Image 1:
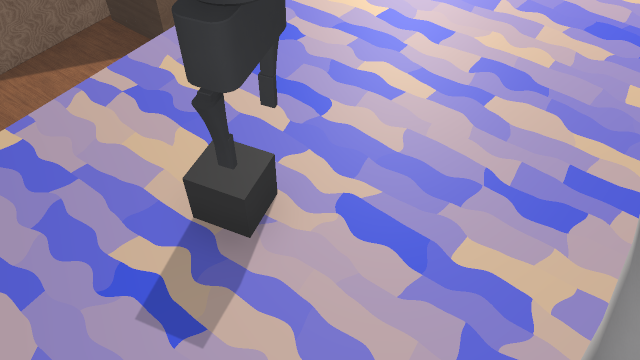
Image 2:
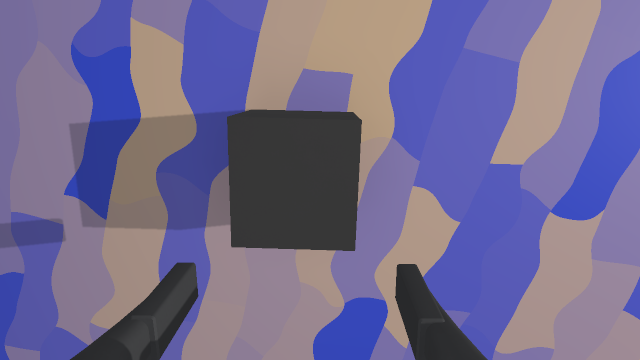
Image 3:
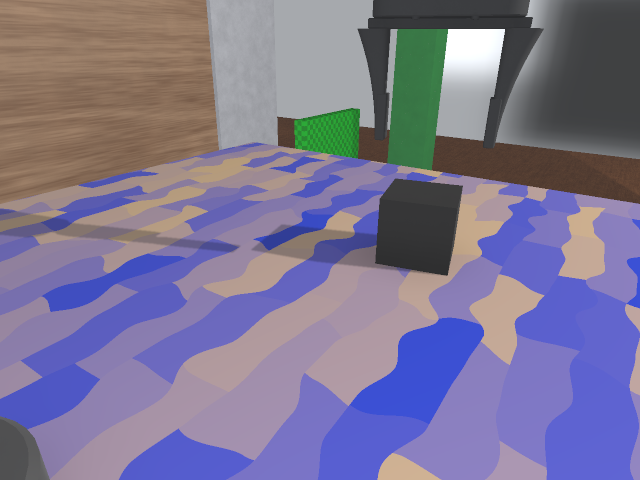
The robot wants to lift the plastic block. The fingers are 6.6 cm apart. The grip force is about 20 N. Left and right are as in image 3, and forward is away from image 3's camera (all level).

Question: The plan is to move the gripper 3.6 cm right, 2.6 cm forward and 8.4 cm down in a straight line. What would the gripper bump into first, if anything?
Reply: The plastic block
